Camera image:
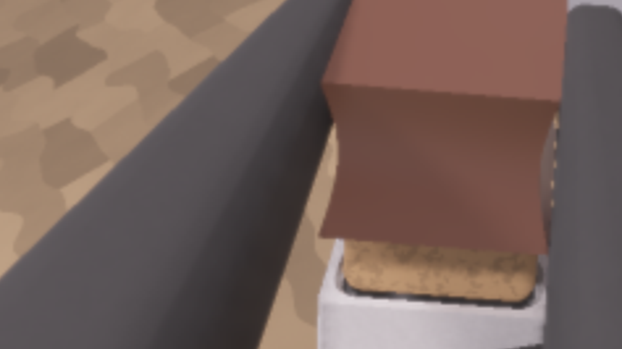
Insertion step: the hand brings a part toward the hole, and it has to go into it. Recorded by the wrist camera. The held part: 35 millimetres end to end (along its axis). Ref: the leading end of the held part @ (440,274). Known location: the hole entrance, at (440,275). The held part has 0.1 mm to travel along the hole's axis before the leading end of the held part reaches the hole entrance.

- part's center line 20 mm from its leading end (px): (448,140)
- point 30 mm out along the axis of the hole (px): (452,70)

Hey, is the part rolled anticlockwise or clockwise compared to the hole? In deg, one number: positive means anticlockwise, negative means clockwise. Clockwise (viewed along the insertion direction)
0

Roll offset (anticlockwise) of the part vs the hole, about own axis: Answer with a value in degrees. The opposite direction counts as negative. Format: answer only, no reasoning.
0
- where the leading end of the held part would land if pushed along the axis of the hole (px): (440,275)
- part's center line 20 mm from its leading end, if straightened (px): (448,140)
